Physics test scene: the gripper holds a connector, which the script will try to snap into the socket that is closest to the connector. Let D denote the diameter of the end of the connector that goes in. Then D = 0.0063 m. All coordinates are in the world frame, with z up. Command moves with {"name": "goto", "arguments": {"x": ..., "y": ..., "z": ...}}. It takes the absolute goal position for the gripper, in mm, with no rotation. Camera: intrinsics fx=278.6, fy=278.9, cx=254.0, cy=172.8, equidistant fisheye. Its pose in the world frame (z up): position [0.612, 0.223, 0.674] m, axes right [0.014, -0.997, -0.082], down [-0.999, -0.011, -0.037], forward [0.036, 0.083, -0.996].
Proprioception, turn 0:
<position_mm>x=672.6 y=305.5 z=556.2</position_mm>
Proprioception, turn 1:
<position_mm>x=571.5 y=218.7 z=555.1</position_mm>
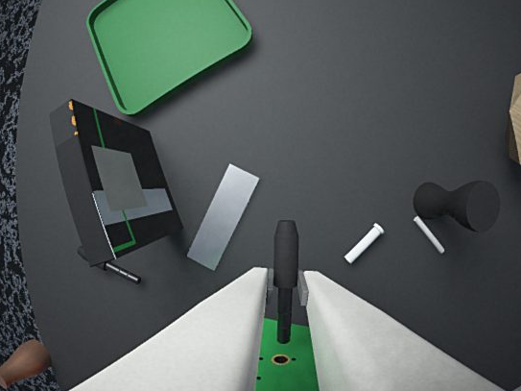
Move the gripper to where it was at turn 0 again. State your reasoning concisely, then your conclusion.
Now at x=571.5 y=218.7 z=555.1
Move by x=101.1 y=86.8 z=1.1
x: 571.5 + 101.1 = 672.6
y: 218.7 + 86.8 = 305.5
z: 555.1 + 1.1 = 556.2
=> {"name": "goto", "arguments": {"x": 672.6, "y": 305.5, "z": 556.2}}
